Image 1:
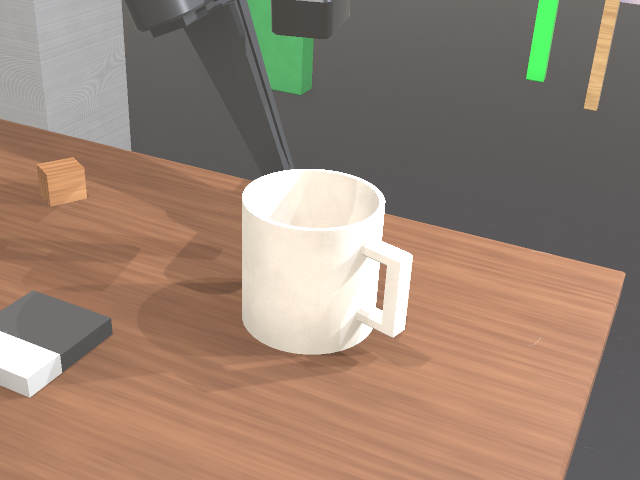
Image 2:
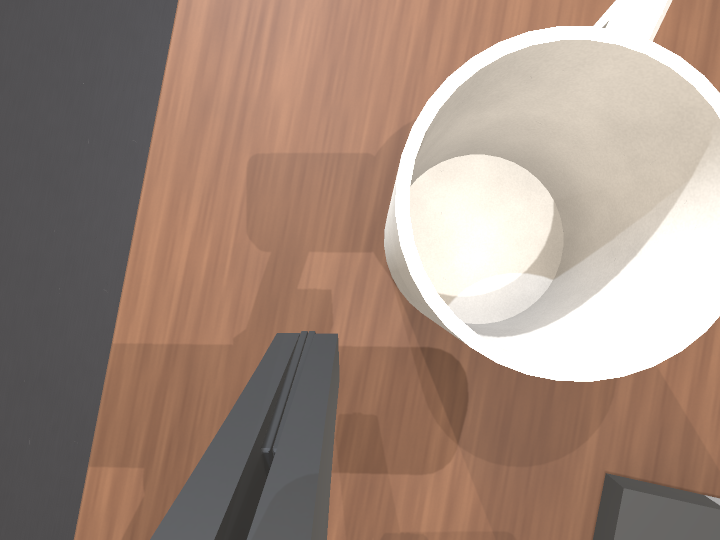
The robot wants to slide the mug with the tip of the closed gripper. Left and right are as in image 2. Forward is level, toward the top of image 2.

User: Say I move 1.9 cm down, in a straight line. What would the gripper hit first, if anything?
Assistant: Nothing
